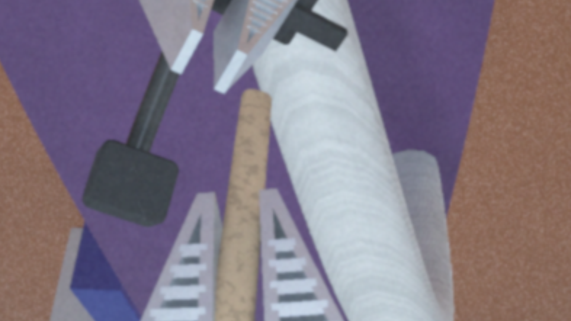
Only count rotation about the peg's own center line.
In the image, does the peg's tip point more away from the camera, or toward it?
Away
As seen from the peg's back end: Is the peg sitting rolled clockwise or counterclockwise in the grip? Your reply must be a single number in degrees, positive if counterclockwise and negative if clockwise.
-17.2
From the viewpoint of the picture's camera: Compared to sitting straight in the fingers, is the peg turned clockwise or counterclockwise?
Clockwise
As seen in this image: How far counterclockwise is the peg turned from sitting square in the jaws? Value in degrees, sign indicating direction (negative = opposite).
-17.2
